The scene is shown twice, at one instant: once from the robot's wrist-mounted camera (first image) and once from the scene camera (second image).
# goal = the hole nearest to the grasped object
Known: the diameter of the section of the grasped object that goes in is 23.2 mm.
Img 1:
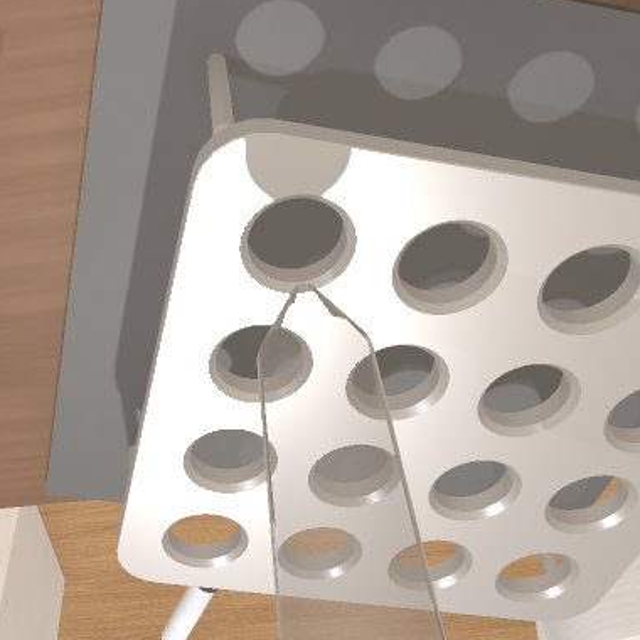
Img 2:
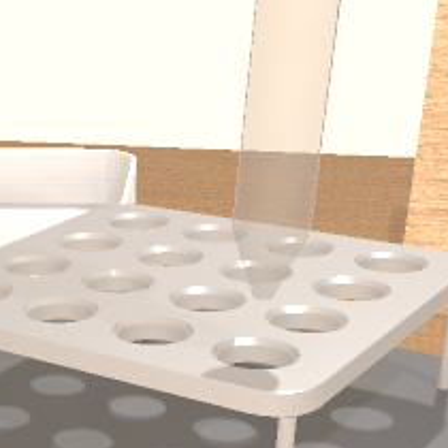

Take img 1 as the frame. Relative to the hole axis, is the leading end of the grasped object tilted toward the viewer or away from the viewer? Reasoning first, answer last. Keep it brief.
Leading end at [304, 293]
50 mm back along its center line: [334, 477]
If it were straight, that would be at [341, 467]
The difference has a component of 8.7 px away from the viewer
At about 3.94 px/mm, that's 8.7 / 3.94 = 2.2 mm
Its tail end leans asin(2.2 / 50) = 3° that way, so its leading end points toward the viewer
Answer: Toward

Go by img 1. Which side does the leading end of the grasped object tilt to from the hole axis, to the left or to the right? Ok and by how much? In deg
Right, 2°

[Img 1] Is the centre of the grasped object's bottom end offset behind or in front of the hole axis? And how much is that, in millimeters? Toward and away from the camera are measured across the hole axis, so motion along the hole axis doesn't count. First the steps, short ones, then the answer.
Img 1: leading end at [304, 293], hole at [297, 246]
Img 2: leading end at [262, 297], hole at [255, 352]
Let g be the gap along the axis, d the offset away from img 1's camera, and s the offset to the right in img 1
s ≈ -0.9 mm
In img 1 it looks 10.5 mm out along the axis: 0.55 g + 0.83 d = 10.5
In img 2 it looks 17.3 mm out along the axis: 0.93 g + 0.36 d = 17.3
Solving: g = 18.4 mm, d = 0.4 mm
Answer: Behind, 0.4 mm

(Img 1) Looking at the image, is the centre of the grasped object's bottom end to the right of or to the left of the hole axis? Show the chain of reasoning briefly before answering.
Leading end at [304, 293], hole at [297, 246]
Gap along the axis ≈ 18.4 mm
Pushed straight in, it lands at [294, 248]
Its miss has a component of 3.7 px to the left
Scale that way ≈ 4.26 px/mm
Offset = 3.7 / 4.26 = 0.9 mm
Answer: Left

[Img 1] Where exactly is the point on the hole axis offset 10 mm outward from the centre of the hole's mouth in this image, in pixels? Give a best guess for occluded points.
[303, 269]

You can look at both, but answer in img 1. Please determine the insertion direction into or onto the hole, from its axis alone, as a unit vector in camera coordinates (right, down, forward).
[-0.01, -0.60, 0.80]

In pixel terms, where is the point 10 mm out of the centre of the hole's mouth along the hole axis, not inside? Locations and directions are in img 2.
[257, 323]

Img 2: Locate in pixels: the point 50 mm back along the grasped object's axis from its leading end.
[282, 131]

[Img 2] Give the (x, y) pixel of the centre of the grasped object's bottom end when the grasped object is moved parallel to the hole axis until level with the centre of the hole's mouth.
[258, 352]

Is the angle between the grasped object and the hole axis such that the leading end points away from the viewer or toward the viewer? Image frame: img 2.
Toward

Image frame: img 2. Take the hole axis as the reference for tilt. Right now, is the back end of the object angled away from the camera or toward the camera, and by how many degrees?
Away from the camera, 3 degrees
